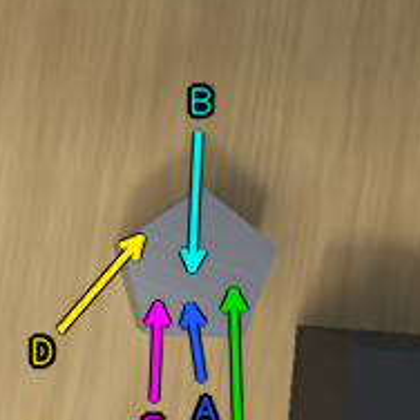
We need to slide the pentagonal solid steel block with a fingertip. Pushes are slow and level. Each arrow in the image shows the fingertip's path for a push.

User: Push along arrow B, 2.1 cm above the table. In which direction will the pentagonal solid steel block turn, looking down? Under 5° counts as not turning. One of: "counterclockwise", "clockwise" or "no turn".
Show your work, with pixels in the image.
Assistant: The push goes from (198, 133) to (192, 269).
In the image, it goes mostly down.
The center of mass is at (189, 270).
The push's line passes through the center of mass.
Pushing down, through the center of mass, slides it with almost no turn.
Answer: no turn
